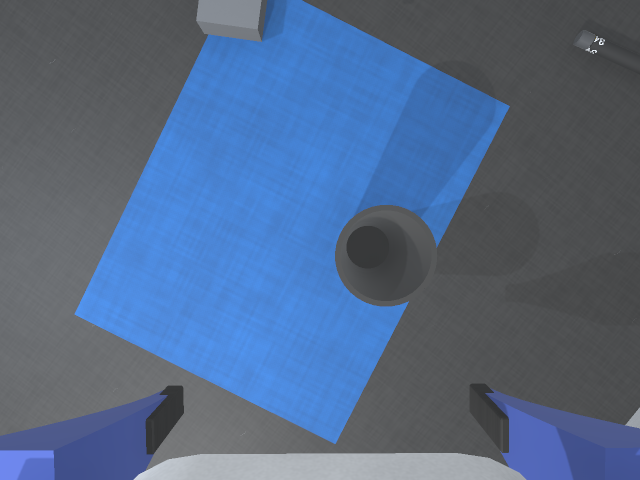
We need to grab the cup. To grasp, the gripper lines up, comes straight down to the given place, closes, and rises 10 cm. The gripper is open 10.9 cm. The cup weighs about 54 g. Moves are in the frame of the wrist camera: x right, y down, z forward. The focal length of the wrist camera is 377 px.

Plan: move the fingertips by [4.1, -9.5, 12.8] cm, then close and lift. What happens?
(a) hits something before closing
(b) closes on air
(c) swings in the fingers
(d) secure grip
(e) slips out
e
